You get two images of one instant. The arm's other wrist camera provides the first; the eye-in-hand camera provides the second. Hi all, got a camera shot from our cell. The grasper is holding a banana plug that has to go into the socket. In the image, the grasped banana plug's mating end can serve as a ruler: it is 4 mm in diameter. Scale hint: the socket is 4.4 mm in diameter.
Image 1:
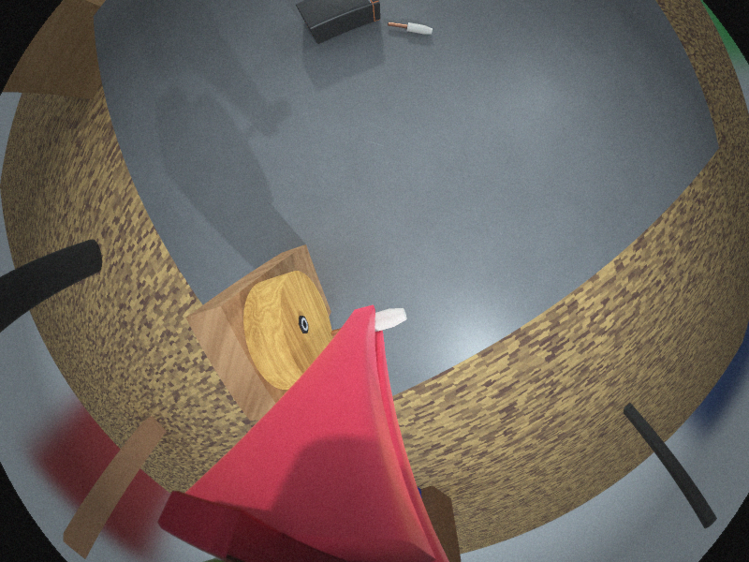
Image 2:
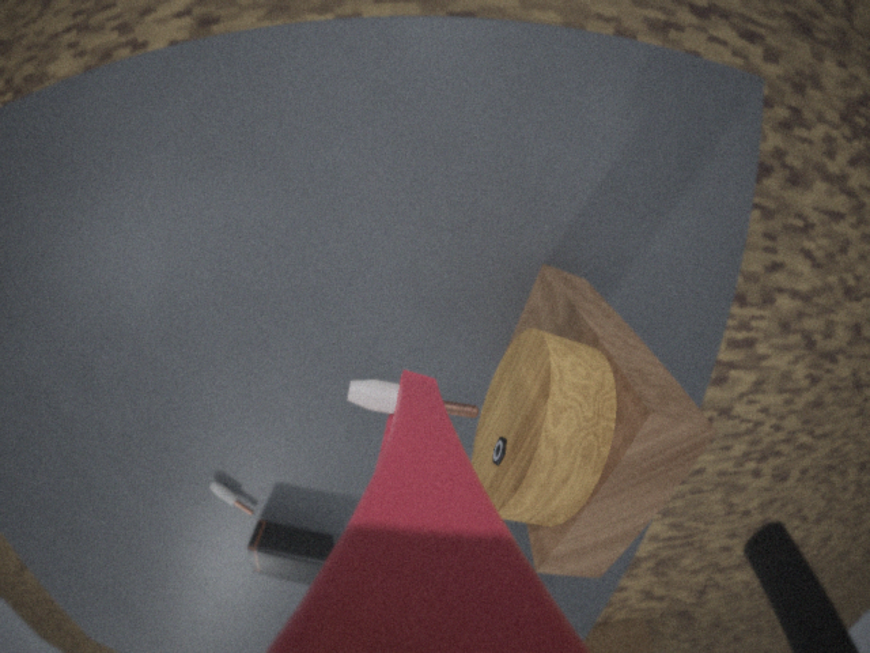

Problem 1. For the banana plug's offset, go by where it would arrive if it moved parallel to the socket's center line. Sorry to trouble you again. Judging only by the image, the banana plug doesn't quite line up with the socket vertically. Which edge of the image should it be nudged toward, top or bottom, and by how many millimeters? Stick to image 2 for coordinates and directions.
Bottom, 10.4 mm
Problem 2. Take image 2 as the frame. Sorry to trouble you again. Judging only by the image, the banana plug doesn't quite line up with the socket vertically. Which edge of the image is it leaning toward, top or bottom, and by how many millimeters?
Top, 10.4 mm
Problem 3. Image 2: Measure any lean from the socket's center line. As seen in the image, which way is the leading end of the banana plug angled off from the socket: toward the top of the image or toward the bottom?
top
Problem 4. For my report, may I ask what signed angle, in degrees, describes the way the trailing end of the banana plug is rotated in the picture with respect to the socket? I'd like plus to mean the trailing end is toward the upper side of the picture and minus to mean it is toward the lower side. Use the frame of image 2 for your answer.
-6.2°
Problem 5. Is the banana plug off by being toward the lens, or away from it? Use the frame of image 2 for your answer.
Toward the lens, 3.7 mm.
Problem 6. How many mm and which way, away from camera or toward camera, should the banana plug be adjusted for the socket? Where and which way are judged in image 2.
3.7 mm away from the camera.
